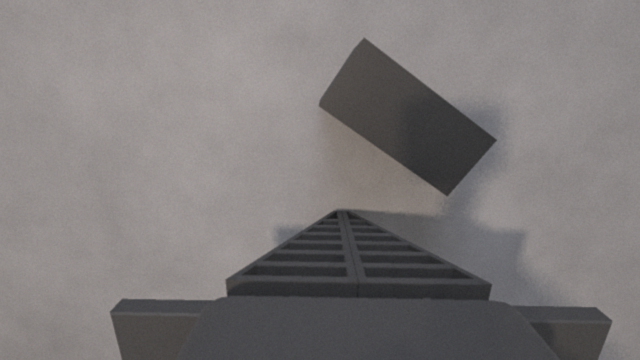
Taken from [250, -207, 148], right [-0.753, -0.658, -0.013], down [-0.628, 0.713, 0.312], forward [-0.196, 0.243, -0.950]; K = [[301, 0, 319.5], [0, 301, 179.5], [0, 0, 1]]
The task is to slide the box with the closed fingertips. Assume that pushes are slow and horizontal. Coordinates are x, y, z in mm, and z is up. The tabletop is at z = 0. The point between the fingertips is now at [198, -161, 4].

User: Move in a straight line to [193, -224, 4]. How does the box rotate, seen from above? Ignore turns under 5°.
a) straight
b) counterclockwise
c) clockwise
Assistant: b
